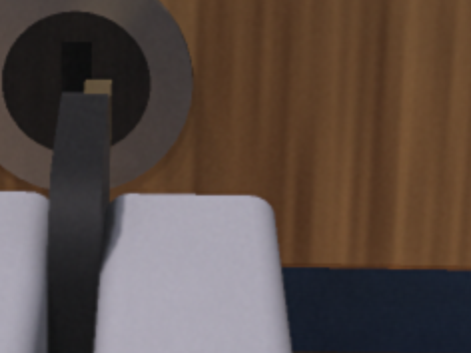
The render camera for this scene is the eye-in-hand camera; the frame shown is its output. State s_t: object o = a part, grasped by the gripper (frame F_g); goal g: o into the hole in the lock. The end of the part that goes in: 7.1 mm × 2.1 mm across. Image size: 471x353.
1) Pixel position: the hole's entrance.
(76, 83)
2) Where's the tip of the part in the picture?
(99, 109)
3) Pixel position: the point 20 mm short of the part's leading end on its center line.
(91, 189)
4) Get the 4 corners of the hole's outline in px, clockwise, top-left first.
(60, 41), (91, 41), (91, 125), (60, 124)
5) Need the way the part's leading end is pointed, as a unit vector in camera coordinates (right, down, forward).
[-0.01, -0.38, 0.93]
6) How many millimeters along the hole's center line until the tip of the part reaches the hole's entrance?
8 mm
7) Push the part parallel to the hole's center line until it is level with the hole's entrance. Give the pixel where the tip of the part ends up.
(101, 82)
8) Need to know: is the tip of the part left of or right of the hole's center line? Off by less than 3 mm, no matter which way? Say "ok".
ok
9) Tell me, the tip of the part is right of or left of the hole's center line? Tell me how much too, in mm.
2 mm right
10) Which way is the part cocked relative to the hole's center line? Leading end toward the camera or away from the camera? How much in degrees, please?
0°
